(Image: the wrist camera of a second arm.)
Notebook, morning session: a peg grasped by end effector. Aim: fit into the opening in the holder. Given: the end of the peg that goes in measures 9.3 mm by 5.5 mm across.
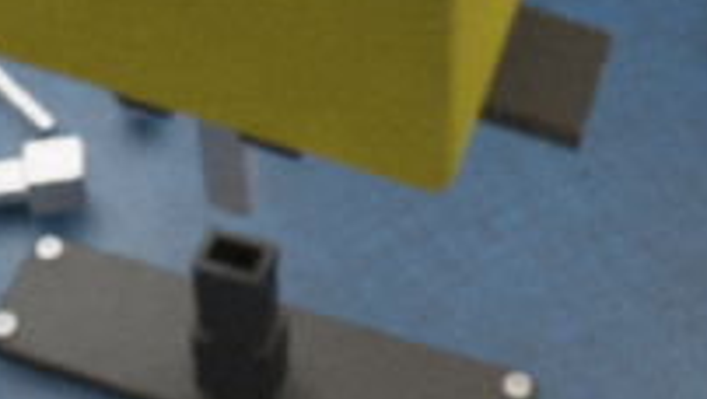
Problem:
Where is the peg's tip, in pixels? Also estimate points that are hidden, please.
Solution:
(234, 202)

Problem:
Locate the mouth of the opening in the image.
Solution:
(234, 254)

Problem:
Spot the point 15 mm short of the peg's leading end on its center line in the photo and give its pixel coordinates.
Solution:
(229, 158)

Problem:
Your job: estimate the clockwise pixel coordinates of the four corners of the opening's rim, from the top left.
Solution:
(215, 234), (265, 248), (253, 274), (202, 259)

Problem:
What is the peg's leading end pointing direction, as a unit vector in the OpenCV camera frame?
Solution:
[0.02, 0.48, 0.88]

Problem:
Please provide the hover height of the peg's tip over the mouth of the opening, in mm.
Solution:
8.0

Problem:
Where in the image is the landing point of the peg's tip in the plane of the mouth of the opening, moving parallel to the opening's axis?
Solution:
(235, 228)

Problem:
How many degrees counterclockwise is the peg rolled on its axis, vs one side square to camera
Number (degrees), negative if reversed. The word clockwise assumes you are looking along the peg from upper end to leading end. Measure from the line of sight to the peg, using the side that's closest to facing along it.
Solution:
-29

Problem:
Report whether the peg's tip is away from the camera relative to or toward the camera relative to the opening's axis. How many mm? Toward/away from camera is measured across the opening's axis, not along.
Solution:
6.6 mm away

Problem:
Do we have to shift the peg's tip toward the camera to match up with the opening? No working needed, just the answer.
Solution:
Yes

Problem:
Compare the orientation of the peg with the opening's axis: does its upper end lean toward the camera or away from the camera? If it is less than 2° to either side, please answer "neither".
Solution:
Toward

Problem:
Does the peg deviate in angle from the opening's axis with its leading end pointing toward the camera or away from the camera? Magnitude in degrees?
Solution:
8° away
